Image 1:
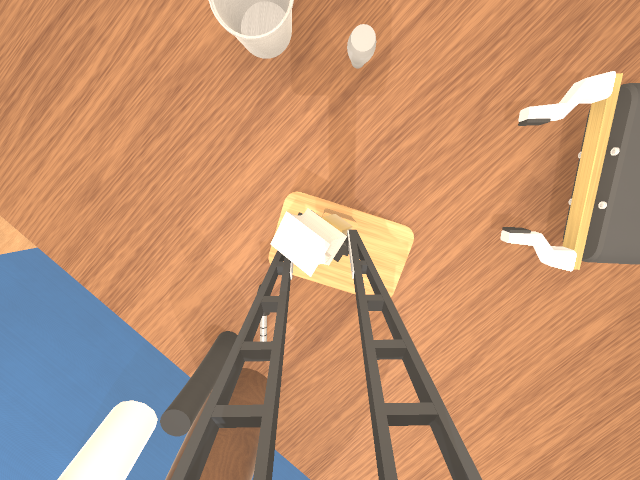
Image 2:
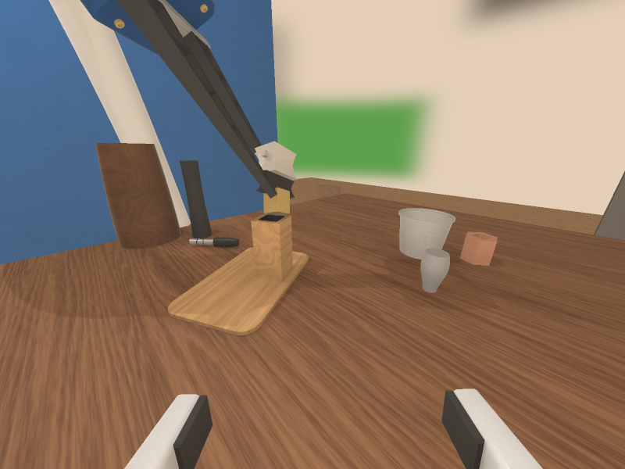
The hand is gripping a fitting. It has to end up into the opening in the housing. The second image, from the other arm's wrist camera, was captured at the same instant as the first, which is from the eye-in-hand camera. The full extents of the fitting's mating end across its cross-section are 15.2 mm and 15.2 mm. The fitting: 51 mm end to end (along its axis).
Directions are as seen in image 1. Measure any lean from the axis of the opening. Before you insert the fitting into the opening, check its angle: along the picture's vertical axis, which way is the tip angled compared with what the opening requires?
Up

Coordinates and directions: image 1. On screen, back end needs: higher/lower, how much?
Higher, 2°

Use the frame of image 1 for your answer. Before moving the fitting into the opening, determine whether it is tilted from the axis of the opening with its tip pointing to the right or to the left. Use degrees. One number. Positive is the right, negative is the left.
25

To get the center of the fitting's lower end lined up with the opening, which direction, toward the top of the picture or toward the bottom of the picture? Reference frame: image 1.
Down

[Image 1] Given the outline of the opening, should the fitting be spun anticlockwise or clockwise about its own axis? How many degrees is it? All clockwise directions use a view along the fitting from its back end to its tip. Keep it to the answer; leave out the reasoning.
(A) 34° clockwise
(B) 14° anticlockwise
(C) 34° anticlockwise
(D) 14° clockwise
B

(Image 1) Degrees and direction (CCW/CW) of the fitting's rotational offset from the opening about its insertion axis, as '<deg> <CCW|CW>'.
14 CW

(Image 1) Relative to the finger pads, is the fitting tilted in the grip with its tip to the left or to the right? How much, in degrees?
Right, 26°

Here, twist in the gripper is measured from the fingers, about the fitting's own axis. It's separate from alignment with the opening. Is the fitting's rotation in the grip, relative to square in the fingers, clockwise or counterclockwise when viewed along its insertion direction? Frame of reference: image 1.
Clockwise

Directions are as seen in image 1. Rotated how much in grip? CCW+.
-32°
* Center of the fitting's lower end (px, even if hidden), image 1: (338, 229)
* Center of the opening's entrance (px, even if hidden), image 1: (335, 235)
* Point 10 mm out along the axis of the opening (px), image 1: (336, 237)
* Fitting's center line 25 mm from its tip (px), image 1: (321, 235)
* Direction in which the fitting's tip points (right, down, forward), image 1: [0.45, -0.18, 0.88]
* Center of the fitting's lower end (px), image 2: (277, 213)
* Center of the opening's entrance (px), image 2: (271, 217)
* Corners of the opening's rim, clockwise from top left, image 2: (258, 219), (267, 214), (284, 216), (276, 221)
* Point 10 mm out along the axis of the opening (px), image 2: (271, 205)
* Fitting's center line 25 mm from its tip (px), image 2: (276, 182)
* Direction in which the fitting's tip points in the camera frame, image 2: [0.02, 1.00, -0.07]
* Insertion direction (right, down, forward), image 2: [-0.01, 0.93, 0.36]
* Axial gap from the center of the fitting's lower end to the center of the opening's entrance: 4.2 mm
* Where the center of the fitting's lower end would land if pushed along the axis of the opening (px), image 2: (277, 218)
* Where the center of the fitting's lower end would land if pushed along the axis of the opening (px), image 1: (338, 228)

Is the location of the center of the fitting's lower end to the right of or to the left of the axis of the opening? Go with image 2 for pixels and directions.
Right
